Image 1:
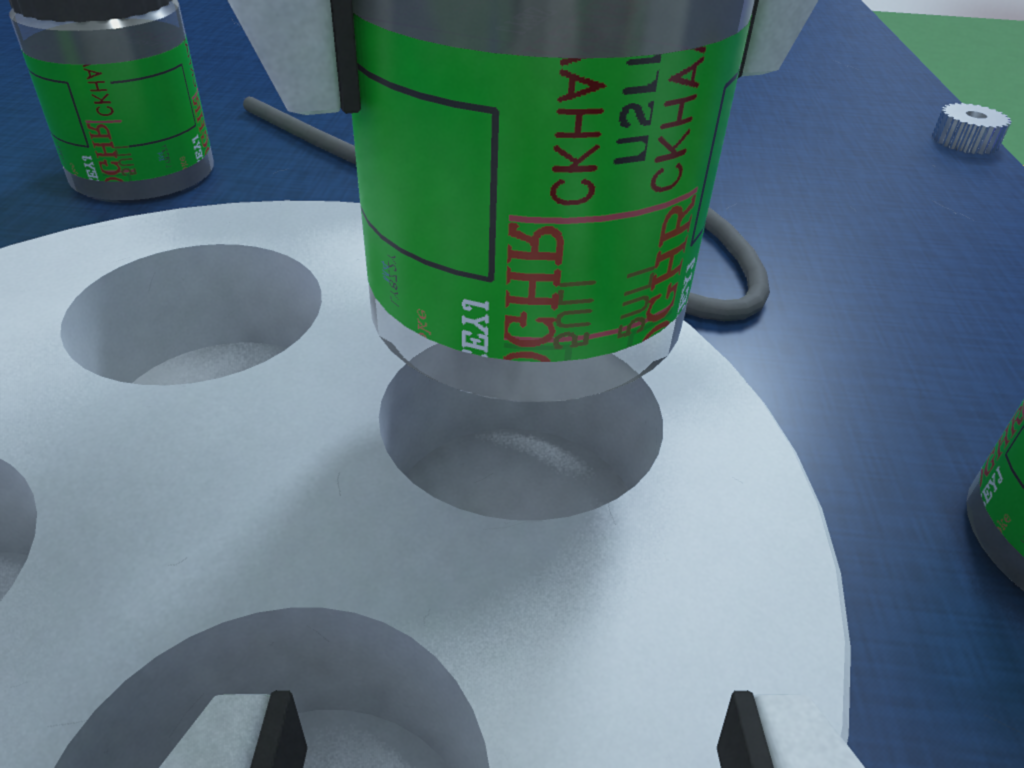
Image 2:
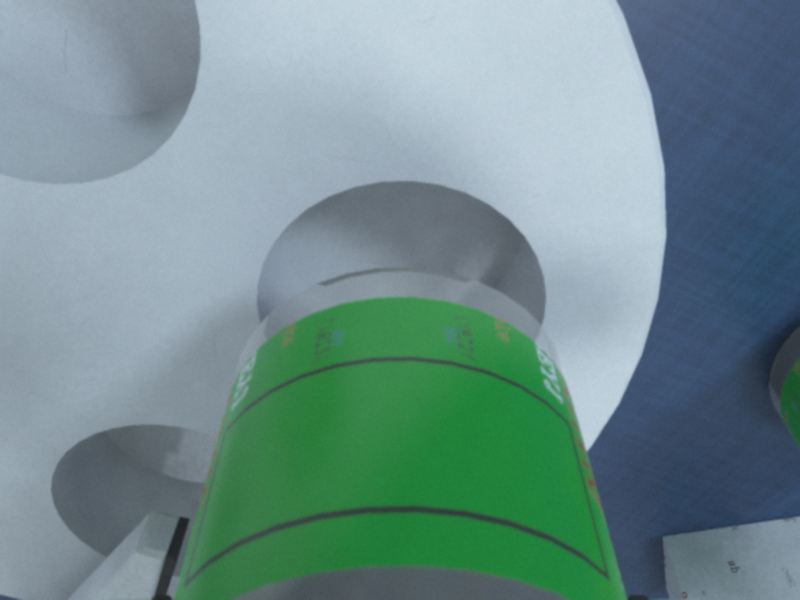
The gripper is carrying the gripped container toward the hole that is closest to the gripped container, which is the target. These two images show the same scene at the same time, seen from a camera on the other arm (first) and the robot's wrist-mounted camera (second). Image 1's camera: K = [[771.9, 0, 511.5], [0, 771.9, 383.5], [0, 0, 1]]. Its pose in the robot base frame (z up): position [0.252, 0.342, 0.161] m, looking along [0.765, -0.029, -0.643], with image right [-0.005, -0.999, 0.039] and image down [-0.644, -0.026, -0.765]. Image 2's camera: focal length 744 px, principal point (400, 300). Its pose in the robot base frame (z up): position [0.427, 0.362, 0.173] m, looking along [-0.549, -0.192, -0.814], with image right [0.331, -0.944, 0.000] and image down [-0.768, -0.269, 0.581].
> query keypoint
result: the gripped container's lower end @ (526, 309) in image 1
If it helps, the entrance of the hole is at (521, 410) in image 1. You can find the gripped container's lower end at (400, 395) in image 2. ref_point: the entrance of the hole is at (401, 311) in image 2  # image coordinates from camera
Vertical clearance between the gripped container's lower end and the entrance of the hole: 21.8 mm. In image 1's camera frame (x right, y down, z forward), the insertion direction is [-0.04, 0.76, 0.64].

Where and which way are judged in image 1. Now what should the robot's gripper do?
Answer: It's lined up and straight, so guide it straight in.
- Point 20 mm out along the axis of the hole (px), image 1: (527, 318)
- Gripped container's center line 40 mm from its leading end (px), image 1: (542, 49)
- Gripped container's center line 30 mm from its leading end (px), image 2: (399, 569)
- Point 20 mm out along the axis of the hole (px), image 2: (401, 388)
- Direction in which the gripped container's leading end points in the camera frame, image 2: [0.00, -0.58, 0.81]
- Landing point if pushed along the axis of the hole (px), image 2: (400, 310)
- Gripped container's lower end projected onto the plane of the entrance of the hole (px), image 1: (520, 410)
